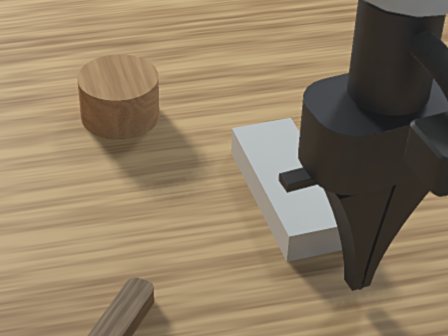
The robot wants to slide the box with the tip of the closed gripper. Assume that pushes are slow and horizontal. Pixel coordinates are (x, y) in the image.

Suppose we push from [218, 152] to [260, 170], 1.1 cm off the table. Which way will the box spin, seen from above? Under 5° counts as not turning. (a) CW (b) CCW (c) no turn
a
